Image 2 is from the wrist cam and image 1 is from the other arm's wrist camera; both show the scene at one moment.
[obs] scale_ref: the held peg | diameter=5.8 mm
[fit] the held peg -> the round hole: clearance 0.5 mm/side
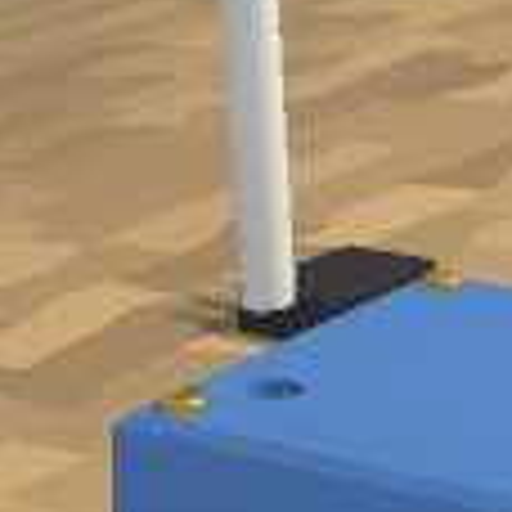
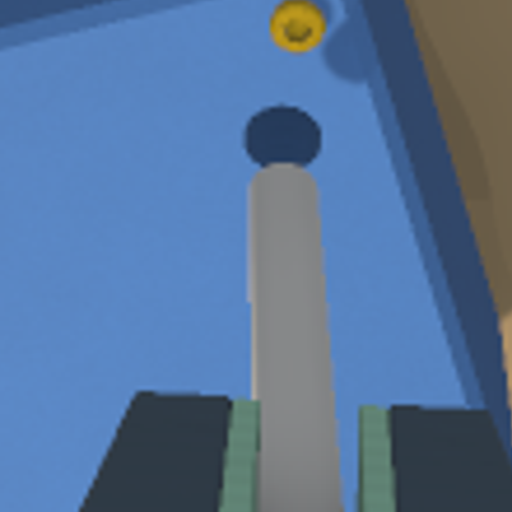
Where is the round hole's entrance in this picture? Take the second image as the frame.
(282, 139)
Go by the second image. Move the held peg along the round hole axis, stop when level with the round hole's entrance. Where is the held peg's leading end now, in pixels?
(284, 130)
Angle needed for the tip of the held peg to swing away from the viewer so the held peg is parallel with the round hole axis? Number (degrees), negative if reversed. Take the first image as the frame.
-1
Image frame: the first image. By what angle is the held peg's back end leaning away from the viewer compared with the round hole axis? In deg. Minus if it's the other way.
-1
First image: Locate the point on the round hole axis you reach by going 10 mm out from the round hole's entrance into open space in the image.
(275, 301)
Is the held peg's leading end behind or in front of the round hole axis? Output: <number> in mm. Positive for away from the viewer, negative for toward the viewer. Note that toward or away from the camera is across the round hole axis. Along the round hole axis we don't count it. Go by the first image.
-0.5
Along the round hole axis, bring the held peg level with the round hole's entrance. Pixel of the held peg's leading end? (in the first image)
(266, 390)
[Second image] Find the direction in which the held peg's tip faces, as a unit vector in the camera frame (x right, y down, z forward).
[0.12, -0.40, 0.91]
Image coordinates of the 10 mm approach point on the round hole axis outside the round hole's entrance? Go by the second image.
(281, 202)
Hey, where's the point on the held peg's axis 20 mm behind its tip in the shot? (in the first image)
(256, 120)
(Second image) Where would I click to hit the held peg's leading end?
(282, 193)
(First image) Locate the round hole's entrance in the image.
(273, 388)
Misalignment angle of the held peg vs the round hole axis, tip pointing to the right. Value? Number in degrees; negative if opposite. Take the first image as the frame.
5
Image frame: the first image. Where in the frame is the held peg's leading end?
(268, 302)
